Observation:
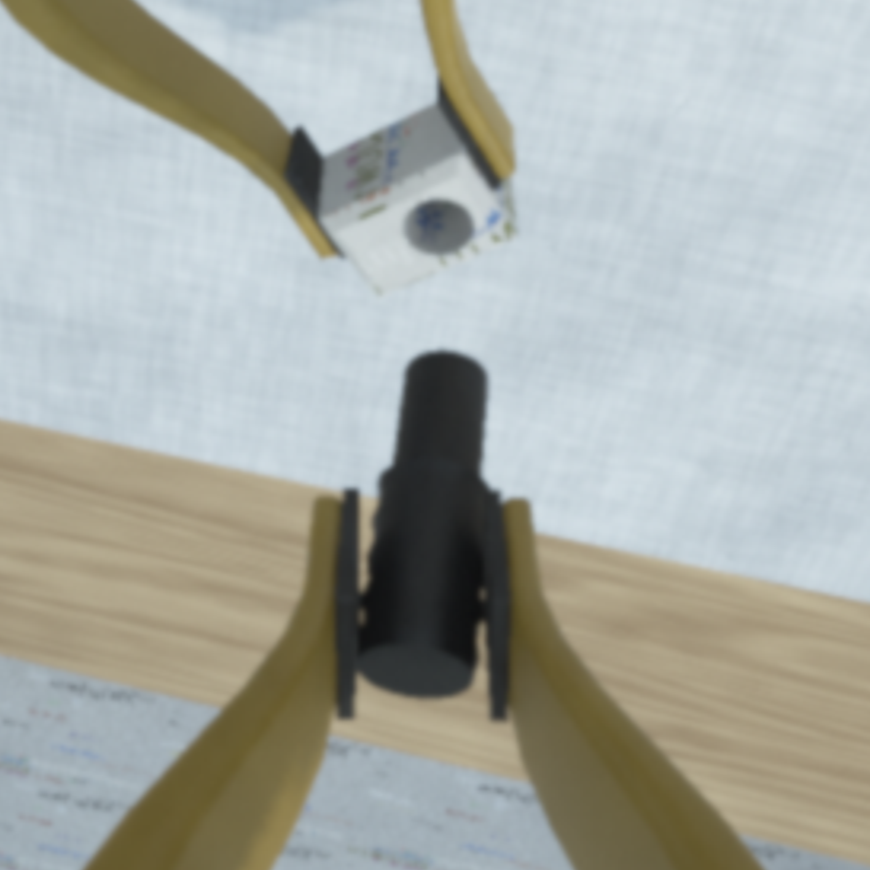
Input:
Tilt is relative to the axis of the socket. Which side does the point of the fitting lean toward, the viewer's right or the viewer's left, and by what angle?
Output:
The viewer's right, 7°

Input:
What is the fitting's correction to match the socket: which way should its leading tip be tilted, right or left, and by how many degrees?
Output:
Left, 7 degrees

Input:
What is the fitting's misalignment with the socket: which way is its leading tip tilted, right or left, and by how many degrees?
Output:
Right, 7 degrees

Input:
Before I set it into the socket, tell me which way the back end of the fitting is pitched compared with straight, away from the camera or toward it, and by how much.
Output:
Away from the camera by 12°

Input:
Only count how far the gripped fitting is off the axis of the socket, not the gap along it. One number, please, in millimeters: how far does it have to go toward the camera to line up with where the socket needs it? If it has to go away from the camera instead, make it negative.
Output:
-12 mm
